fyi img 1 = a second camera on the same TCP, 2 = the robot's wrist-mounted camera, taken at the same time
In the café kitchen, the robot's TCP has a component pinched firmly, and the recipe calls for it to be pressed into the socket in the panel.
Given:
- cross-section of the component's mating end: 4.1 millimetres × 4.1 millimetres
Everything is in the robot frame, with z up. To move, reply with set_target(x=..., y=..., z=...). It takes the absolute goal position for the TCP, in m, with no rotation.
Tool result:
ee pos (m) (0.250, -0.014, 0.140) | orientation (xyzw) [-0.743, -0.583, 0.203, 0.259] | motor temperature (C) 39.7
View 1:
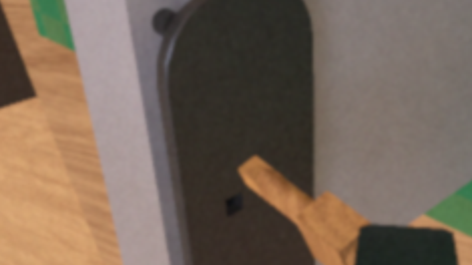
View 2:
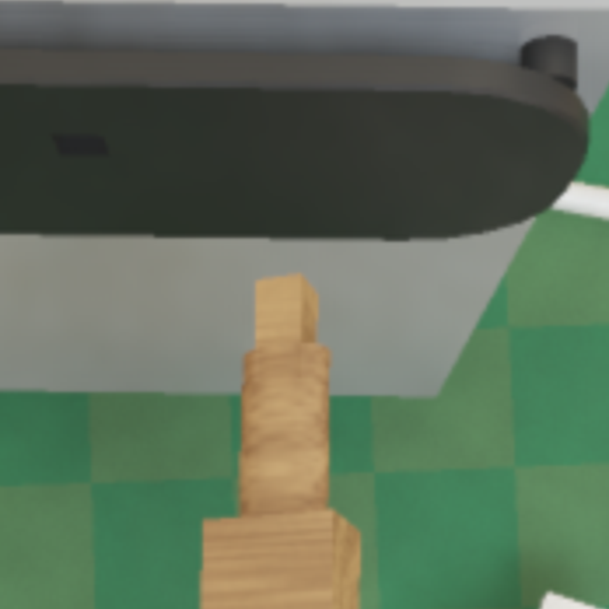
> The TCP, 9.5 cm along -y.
set_target(x=0.250, y=-0.109, z=0.140)
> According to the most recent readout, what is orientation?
[-0.743, -0.583, 0.203, 0.259]
